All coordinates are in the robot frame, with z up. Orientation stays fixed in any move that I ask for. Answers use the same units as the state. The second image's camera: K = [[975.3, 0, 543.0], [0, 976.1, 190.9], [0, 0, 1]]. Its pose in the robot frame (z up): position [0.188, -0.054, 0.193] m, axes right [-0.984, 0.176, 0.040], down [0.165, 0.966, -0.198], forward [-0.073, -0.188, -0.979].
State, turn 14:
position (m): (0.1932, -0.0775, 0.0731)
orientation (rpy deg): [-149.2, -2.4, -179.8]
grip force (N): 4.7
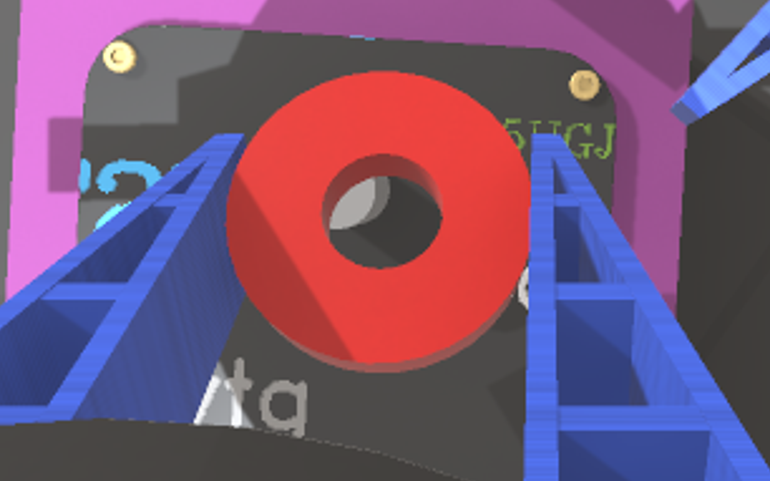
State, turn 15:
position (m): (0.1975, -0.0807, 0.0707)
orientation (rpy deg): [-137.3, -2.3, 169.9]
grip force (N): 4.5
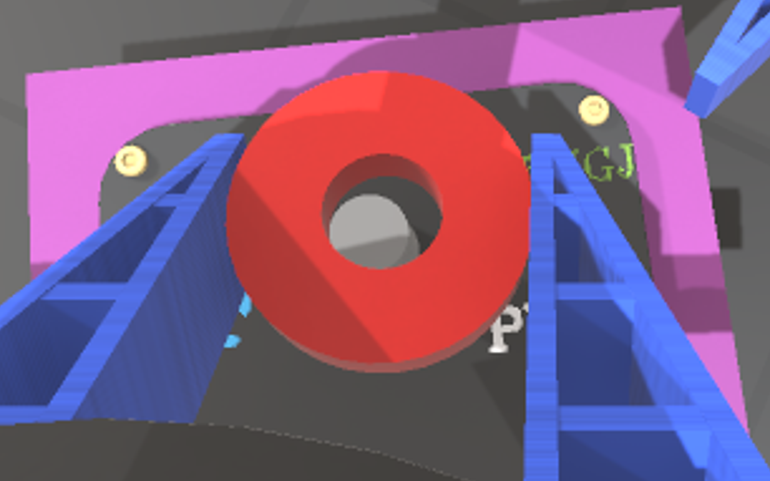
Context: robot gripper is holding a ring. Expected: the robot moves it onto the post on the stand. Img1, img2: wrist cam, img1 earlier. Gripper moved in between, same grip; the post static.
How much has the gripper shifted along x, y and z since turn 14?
(0.0043, -0.0032, -0.0024)

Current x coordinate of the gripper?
0.1975

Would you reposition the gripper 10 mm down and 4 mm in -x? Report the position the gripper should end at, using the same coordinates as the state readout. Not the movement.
(0.1935, -0.0807, 0.0607)
